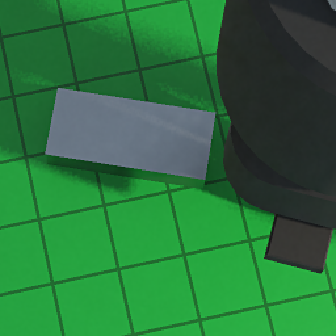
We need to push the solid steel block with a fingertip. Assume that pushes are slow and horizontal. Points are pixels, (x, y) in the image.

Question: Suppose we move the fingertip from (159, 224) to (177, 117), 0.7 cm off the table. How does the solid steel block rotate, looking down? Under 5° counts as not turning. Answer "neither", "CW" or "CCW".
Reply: CCW
